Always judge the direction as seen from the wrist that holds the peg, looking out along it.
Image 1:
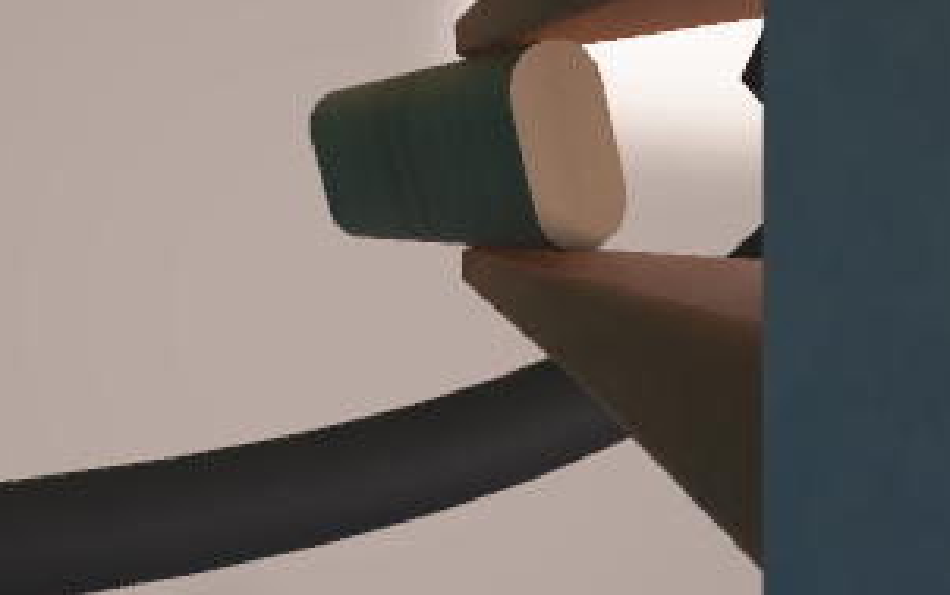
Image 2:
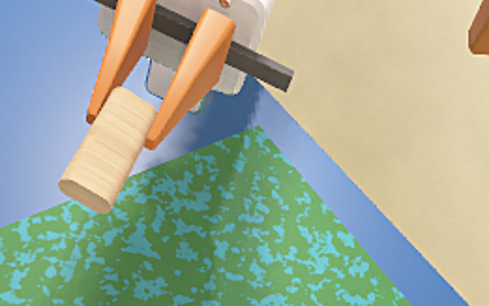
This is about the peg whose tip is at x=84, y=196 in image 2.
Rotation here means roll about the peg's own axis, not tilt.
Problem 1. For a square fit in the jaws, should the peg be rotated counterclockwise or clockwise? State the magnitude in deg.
13 degrees clockwise
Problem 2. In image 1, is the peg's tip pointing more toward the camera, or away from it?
Away
